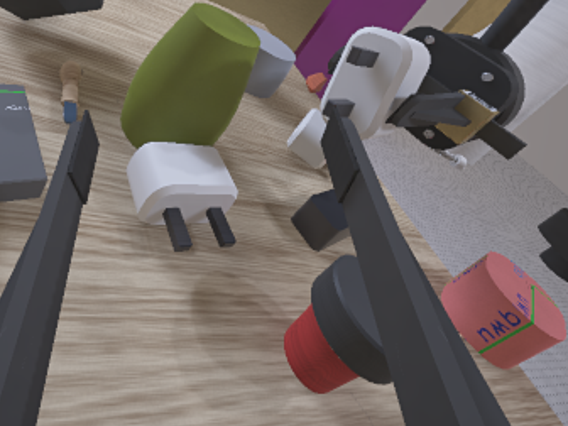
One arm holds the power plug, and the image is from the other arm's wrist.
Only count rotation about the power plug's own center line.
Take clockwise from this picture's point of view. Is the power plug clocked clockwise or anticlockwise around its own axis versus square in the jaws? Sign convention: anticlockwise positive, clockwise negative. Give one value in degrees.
+15
